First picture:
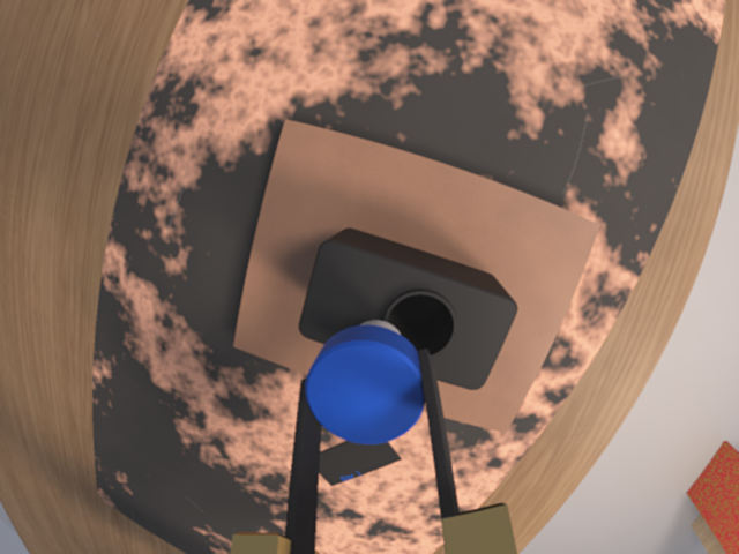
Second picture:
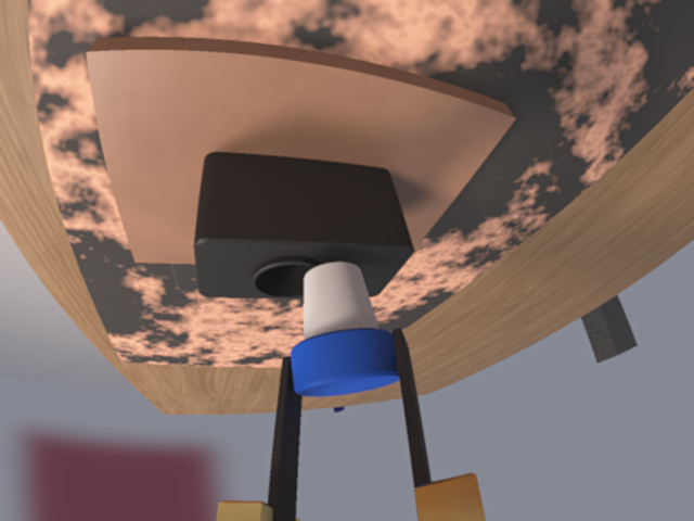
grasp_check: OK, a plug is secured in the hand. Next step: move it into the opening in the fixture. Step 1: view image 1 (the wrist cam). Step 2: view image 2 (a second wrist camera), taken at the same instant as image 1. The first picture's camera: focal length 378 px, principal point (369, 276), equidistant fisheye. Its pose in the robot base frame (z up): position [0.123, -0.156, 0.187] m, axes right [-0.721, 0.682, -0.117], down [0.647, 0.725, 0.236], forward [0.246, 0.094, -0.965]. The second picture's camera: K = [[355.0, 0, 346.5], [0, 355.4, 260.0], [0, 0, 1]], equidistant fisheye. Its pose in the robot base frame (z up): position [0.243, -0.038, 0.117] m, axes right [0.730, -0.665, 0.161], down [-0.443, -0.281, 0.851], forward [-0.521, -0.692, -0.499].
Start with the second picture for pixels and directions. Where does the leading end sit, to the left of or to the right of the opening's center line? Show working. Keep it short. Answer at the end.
Leading end at (332, 276), opening at (289, 282)
Gap along the axis ≈ 3.5 mm
Pushed straight in, it lands at (331, 267)
Its miss has a component of 43.8 px to the right
Scale that way ≈ 2.76 px/mm
Offset = 43.8 / 2.76 = 15.9 mm
Final answer: right
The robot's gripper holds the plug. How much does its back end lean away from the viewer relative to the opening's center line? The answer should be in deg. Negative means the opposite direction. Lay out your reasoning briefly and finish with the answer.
If it were straight, the plug would be seen about 62° from end-on
It's seen about 64° from end-on
Its back end leans 64 - 62 = 2° away from the viewer, so its leading end points toward the viewer
Final answer: 2
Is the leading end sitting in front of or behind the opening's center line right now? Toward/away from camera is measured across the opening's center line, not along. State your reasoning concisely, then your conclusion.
The second picture: leading end at (332, 276), opening at (289, 282)
The first picture: leading end at (376, 345), opening at (420, 326)
Let g be the gap along the axis, d the offset away from the second picture's camera, and s the offset to the right in the second picture
s ≈ 15.9 mm
In the second picture it looks -0.6 mm out along the axis: 0.88 g + 0.47 d - 0.03 s = -0.6
In the first picture it looks 6.5 mm out along the axis: 0.36 g - 0.93 d - 0.08 s = 6.5
Solving: g = 3.6 mm, d = -7.0 mm
Final answer: in front
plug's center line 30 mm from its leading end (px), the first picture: (367, 382)
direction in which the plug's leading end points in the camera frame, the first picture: [0.11, -0.21, 0.97]
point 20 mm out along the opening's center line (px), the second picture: (294, 332)
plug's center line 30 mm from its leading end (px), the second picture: (345, 359)
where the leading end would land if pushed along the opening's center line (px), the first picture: (377, 341)
